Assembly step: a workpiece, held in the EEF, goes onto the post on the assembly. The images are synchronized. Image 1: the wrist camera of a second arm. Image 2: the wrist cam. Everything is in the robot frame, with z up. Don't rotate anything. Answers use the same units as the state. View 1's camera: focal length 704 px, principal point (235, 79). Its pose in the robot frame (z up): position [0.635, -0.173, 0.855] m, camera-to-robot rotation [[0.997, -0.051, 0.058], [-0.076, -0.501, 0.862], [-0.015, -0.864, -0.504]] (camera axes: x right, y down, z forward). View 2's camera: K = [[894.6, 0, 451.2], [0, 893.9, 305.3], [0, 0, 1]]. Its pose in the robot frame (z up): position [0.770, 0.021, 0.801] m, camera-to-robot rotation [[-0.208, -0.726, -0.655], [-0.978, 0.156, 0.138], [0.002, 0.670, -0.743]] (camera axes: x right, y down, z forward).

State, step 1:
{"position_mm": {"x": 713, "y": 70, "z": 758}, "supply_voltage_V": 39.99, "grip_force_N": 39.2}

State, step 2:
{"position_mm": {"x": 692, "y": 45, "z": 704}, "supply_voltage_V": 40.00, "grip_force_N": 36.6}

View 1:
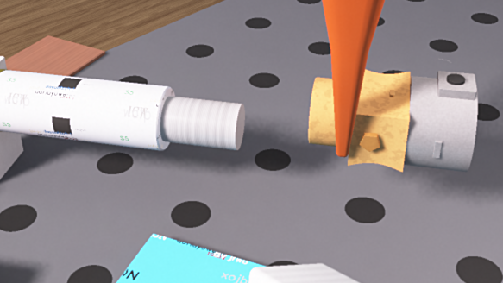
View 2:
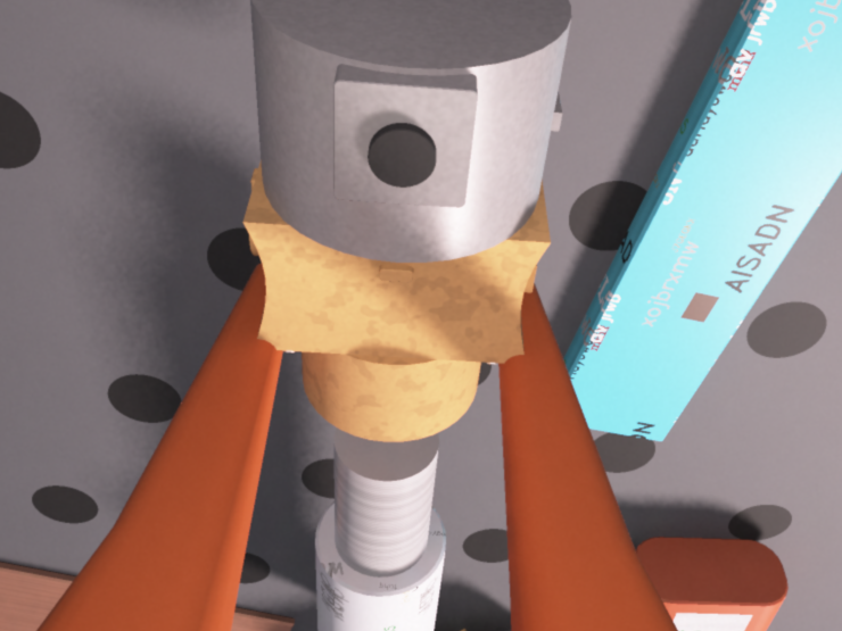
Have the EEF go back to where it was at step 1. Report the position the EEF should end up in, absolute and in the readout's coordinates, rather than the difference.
{"x": 713, "y": 70, "z": 758}
